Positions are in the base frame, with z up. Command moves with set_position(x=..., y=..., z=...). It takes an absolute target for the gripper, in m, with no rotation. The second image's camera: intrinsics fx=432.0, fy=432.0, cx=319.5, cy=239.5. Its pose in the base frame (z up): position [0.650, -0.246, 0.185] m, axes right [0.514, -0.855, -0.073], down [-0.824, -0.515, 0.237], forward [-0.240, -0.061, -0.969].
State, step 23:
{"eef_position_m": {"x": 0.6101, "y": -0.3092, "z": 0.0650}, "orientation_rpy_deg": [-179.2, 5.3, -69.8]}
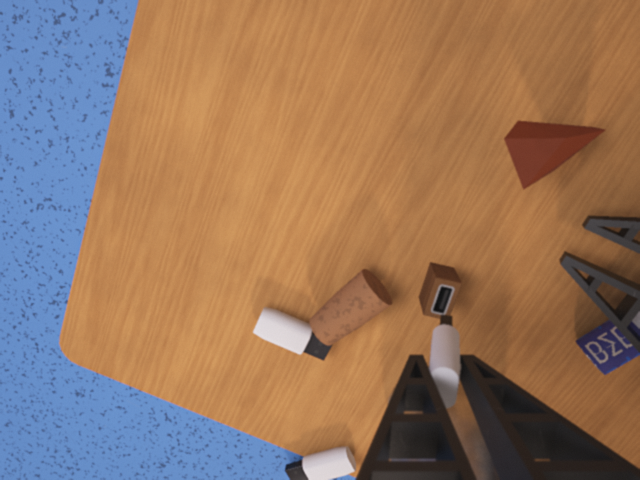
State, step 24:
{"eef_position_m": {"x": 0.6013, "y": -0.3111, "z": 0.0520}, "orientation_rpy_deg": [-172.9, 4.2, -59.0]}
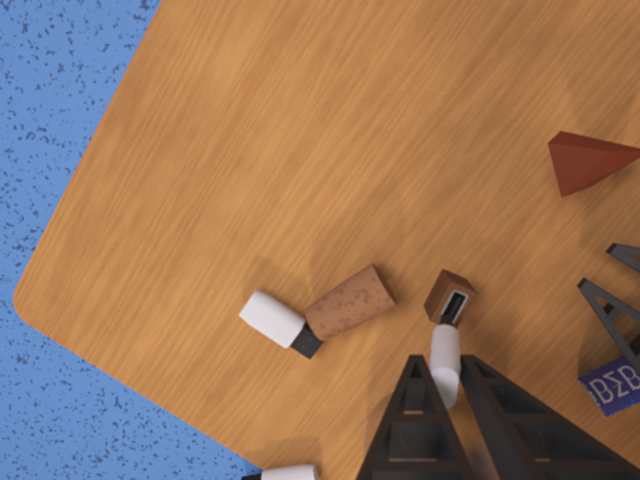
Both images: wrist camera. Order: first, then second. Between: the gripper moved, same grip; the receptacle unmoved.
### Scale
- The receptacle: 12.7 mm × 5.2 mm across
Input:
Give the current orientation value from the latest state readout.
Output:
[-172.9, 4.2, -59.0]
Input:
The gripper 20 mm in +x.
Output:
set_position(x=0.6213, y=-0.3111, z=0.0520)
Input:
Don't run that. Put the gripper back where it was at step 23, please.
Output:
set_position(x=0.6101, y=-0.3092, z=0.0650)
